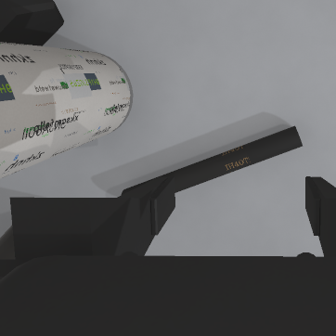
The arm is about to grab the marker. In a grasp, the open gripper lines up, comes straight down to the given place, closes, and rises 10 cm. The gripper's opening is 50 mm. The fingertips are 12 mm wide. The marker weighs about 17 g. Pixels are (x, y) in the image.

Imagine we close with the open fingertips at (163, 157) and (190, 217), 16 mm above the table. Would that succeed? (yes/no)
no
